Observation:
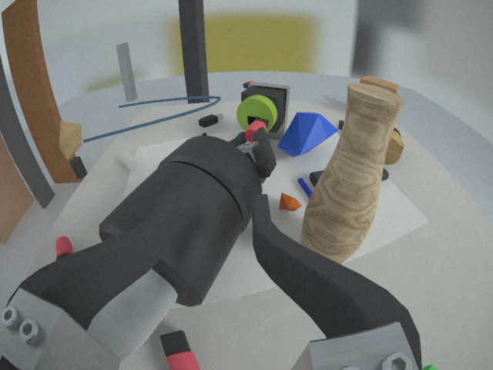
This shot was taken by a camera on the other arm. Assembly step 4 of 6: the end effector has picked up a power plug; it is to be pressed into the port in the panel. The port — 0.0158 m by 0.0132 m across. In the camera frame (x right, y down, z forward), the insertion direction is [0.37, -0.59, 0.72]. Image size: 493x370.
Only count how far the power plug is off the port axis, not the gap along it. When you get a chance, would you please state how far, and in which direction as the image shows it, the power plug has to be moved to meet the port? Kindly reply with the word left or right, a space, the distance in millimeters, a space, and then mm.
left 11 mm

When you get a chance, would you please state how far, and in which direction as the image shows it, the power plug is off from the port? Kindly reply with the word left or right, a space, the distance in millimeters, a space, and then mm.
right 11 mm
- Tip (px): x=262, y=123
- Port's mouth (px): x=253, y=121
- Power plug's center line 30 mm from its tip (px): x=254, y=133
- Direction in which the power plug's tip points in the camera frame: [0.36, -0.57, 0.73]
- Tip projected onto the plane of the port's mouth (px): x=262, y=123
